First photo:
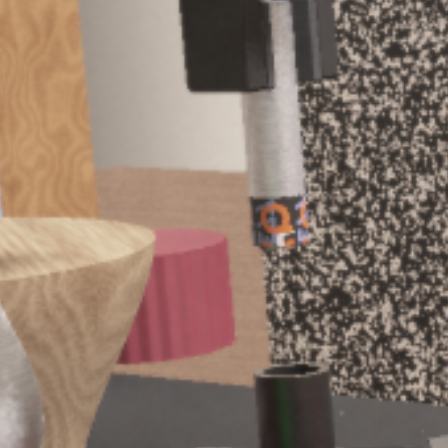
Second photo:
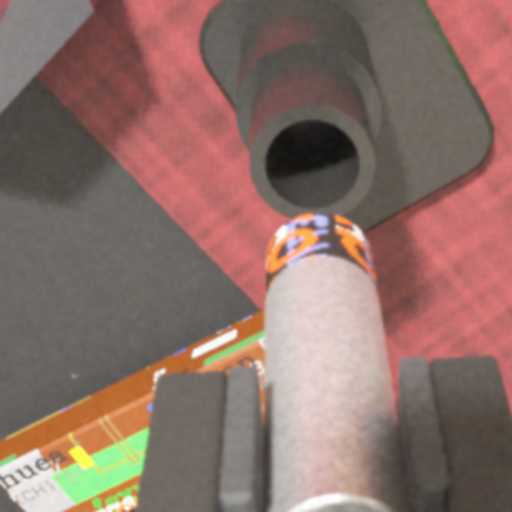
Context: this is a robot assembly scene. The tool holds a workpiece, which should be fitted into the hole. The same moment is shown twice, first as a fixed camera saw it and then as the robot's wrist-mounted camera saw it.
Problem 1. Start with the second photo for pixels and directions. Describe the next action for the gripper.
It's lined up and straight, so guide it straight in.
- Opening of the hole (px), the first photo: (291,370)
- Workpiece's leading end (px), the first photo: (281,244)
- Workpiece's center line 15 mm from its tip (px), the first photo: (274,163)
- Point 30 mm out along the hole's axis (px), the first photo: (279,211)
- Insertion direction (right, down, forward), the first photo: [0.06, 0.94, 0.34]
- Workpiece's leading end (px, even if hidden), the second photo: (319,260)
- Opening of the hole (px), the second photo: (312,165)
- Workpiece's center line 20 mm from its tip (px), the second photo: (326,369)
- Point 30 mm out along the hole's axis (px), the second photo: (321,289)
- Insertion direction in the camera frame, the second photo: [-0.10, -0.52, 0.85]
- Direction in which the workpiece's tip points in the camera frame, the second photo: [-0.10, -0.52, 0.85]
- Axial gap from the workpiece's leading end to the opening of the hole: 23.8 mm
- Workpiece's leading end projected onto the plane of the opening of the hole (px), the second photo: (312,166)
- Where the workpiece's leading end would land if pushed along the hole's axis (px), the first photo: (291,370)
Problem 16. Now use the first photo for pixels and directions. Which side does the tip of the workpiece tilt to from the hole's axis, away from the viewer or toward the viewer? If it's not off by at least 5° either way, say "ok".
ok
